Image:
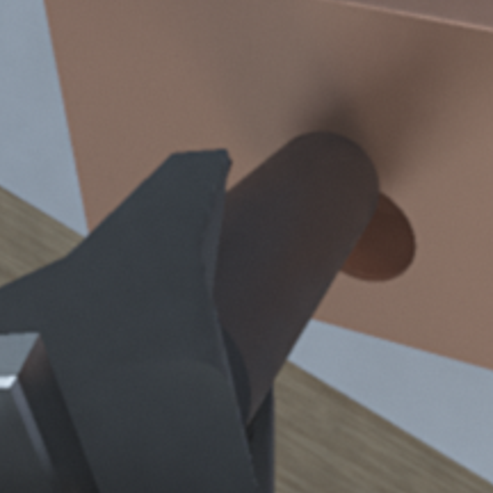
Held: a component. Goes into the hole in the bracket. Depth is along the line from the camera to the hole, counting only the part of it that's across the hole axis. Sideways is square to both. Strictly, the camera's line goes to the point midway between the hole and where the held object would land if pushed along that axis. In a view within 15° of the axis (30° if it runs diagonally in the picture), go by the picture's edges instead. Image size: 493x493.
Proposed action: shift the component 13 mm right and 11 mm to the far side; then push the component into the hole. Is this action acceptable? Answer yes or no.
No. Swing the component's tail end 24° to the far side, pivoting on its tip. Twist it 9° clockwise, as seen from its tail end. Then make that move, and slide it straight in.
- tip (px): x=323, y=187
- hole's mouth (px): x=359, y=232
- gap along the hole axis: 7 mm
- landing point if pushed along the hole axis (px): x=335, y=172
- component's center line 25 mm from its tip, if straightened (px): x=271, y=250
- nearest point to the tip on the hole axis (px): x=347, y=248
